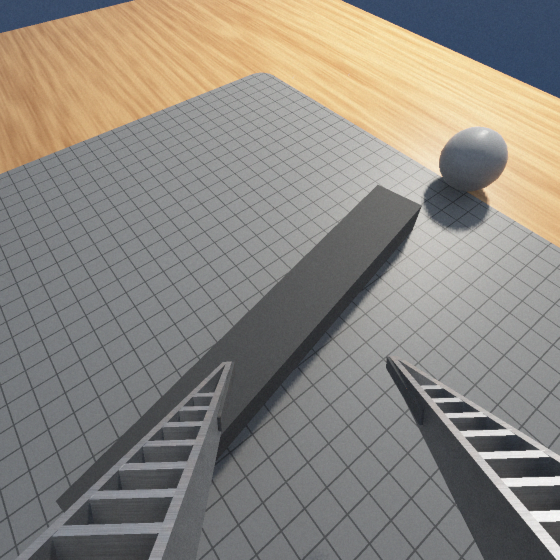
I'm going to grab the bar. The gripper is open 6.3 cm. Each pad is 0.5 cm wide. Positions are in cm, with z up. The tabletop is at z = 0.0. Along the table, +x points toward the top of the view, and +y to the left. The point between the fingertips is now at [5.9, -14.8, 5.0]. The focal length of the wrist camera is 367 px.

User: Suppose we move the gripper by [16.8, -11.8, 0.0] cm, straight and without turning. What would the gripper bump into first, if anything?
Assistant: Nothing

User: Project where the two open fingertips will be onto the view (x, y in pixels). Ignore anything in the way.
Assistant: [425, 130] and [519, 126]

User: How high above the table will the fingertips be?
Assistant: 5.0 cm

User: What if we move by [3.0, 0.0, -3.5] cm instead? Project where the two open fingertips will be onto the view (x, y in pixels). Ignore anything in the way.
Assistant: [247, 339] and [363, 335]

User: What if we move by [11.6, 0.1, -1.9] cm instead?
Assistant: [250, 208] and [347, 204]

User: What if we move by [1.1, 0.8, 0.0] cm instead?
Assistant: [219, 343] and [363, 338]

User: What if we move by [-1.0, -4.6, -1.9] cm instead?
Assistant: [342, 403] and [485, 398]

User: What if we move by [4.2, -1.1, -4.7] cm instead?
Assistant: [269, 330] and [376, 326]

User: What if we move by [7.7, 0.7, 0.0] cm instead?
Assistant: [231, 232] and [348, 228]

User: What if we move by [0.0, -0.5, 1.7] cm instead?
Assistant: [242, 349] and [408, 344]
